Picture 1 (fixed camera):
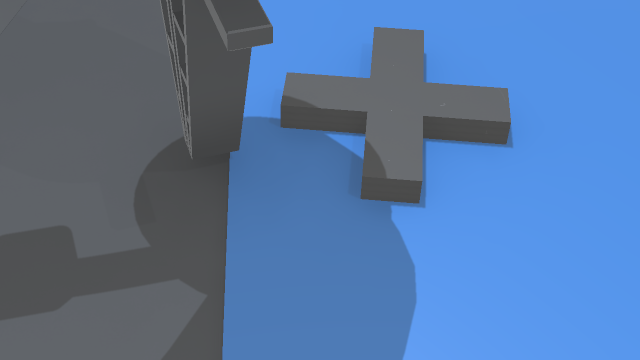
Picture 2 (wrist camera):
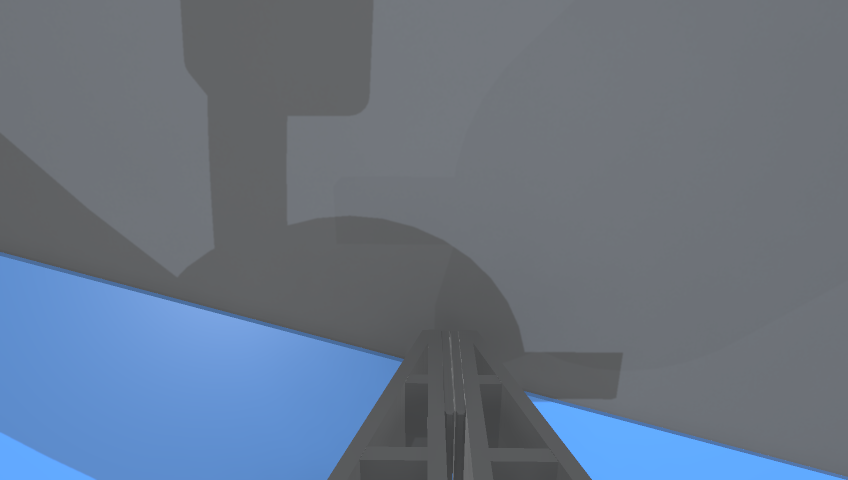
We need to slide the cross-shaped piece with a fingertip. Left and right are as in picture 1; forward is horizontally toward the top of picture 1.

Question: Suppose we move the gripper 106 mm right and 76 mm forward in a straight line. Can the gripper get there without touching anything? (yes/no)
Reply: no
